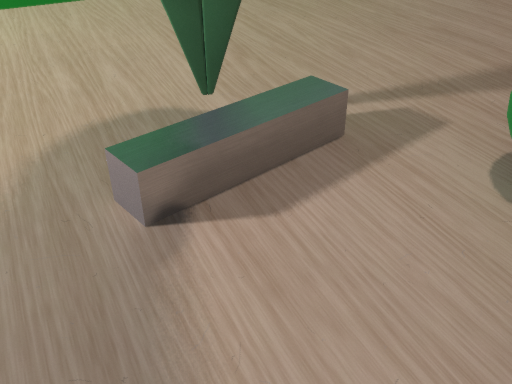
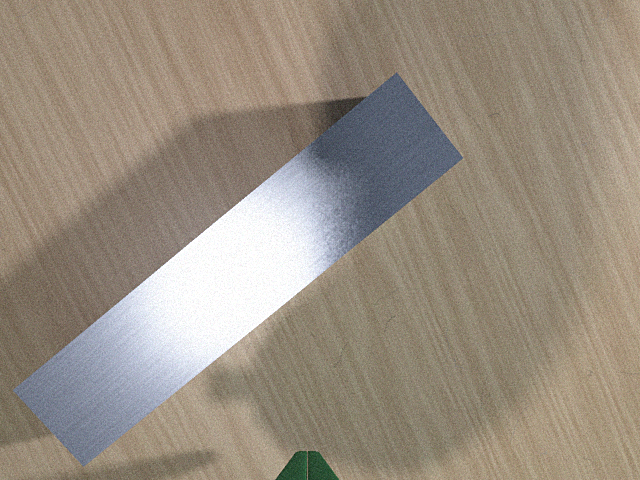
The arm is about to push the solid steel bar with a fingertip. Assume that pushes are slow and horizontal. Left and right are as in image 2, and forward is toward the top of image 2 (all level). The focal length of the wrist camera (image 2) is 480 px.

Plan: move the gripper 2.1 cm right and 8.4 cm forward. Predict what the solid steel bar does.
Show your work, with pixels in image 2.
The push goes from (307, 456) to (388, 151).
In image 2, it goes mostly up.
The center of mass is at (242, 267).
The push's line passes right of the center of mass.
Pushing up, right of the center of mass, turns it counterclockwise.
Answer: It slides, and turns counterclockwise by about 15° (seen from above).

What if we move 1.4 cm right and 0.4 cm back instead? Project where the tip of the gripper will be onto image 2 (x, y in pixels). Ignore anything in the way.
(356, 471)

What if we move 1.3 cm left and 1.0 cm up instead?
(258, 479)

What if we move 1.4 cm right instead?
(356, 456)
